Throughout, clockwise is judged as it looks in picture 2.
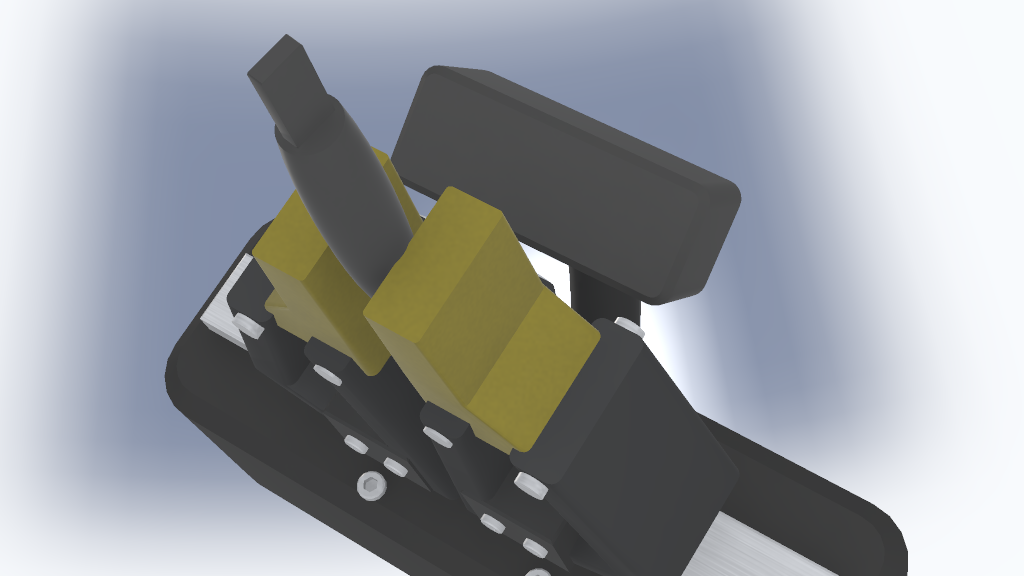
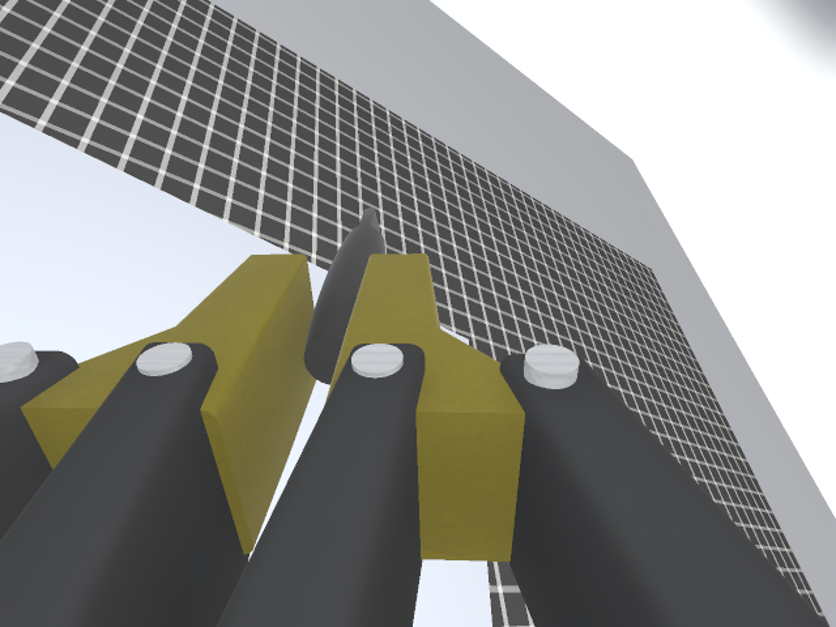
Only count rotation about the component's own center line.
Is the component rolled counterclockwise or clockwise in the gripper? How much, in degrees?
counterclockwise, 9°
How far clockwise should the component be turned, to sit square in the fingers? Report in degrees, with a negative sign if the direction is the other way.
9
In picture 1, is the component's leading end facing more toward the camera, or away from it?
toward
